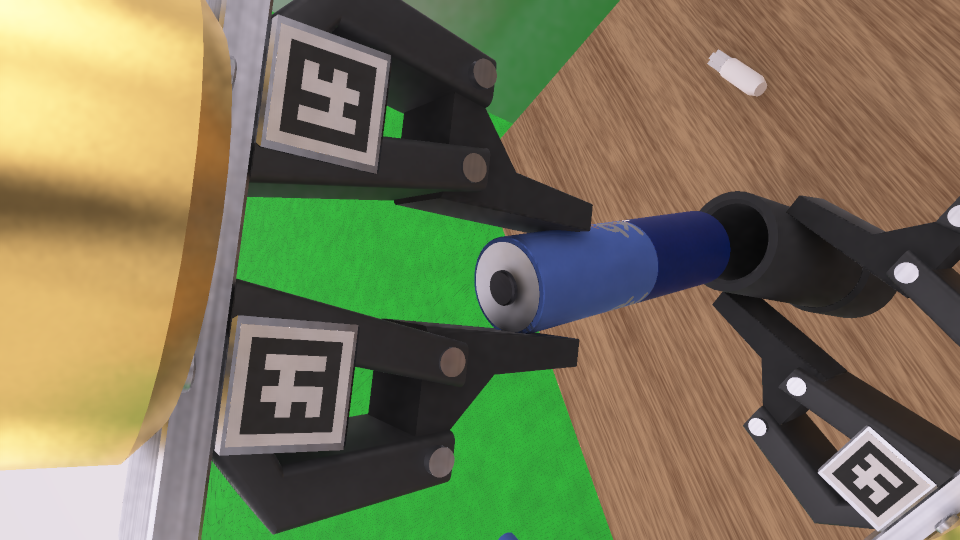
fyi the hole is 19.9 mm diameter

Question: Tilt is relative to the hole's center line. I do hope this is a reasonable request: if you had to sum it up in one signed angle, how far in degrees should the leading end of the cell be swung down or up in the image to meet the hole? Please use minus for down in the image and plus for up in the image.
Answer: -13°

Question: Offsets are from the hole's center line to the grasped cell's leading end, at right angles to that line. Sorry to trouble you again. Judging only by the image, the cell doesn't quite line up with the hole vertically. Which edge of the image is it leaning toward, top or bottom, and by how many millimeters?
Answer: Bottom, 3.6 mm

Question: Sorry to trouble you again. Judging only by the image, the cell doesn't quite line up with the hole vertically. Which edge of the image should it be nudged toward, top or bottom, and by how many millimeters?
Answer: Top, 3.6 mm

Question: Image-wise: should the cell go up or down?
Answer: Up

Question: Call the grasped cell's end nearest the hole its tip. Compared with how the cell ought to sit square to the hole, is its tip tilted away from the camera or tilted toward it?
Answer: Away from the camera

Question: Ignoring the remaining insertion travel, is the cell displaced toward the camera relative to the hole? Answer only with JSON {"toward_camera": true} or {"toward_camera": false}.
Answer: {"toward_camera": false}

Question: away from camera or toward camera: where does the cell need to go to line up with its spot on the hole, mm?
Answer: toward camera, 1.3 mm

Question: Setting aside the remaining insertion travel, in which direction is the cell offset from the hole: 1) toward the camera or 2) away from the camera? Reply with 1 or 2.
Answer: 2
